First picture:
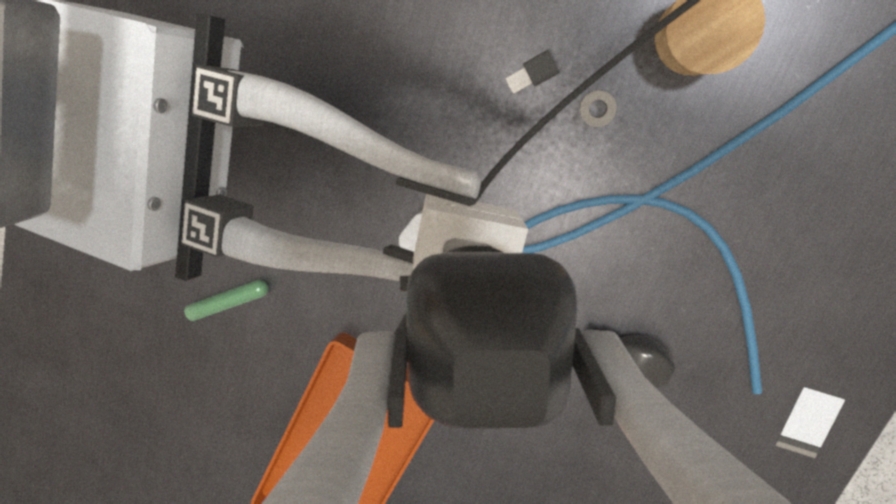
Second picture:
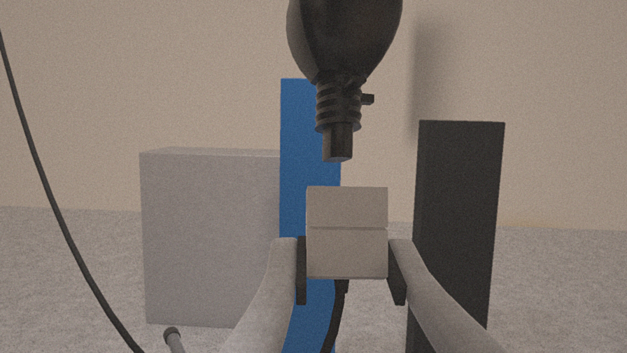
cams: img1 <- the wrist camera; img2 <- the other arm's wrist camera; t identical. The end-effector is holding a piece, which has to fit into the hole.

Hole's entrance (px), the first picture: x=469, y=253
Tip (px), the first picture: x=473, y=257
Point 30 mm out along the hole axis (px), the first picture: x=478, y=292
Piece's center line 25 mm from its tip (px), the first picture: x=480, y=293
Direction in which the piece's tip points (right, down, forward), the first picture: [-0.03, -0.32, 0.95]
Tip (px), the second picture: x=336, y=159
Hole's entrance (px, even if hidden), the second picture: x=342, y=189
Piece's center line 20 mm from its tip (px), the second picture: x=338, y=94
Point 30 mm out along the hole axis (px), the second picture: x=342, y=90
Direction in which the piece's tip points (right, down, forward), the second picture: [-0.03, 1.00, -0.08]
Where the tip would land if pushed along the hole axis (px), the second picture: x=336, y=189
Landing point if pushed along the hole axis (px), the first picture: x=470, y=248

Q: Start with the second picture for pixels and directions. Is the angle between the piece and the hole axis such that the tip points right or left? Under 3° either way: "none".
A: none

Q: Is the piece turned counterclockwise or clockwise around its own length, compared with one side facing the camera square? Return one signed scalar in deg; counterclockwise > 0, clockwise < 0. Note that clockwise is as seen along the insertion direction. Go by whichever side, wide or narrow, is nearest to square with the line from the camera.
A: 16

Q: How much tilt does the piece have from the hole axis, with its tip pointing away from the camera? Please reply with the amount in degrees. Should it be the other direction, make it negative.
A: 0

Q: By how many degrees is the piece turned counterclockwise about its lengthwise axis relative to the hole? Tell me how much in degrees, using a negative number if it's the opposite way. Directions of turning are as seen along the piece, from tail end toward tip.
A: 12

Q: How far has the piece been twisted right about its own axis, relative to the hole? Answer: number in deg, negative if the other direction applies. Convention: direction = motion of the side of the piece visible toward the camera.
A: 12
